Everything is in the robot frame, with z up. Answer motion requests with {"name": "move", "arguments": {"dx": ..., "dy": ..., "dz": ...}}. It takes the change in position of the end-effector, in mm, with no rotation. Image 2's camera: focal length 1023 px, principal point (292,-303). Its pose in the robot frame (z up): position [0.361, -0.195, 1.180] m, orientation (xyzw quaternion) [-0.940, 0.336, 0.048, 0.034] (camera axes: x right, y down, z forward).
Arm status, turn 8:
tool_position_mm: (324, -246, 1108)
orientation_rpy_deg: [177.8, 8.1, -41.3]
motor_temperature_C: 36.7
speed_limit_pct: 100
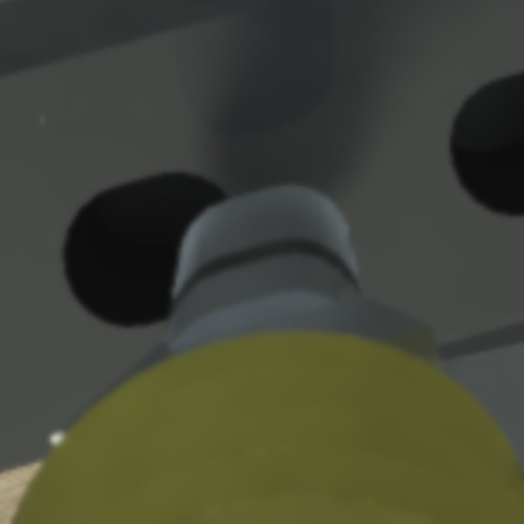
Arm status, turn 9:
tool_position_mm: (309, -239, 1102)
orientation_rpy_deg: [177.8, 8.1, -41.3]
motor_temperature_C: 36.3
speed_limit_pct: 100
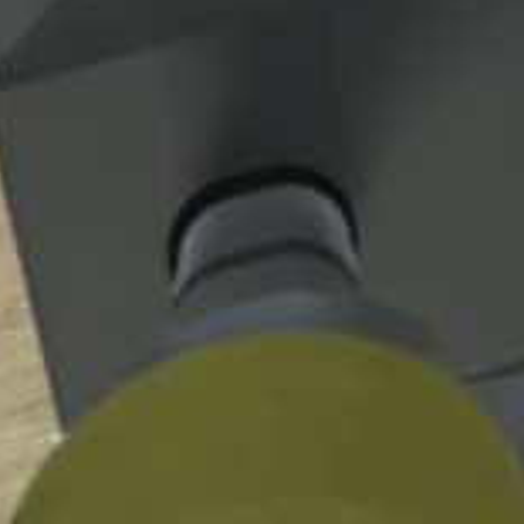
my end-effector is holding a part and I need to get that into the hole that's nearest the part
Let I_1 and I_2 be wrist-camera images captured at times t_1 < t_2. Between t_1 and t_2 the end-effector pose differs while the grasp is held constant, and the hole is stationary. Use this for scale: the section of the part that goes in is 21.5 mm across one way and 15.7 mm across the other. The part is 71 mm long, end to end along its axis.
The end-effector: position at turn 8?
(324, -246, 1108)
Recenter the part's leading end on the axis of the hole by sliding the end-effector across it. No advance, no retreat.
{"name": "move", "arguments": {"dx": 0, "dy": 0, "dz": 0}}
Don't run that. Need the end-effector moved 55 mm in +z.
{"name": "move", "arguments": {"dx": 0, "dy": 0, "dz": 55}}
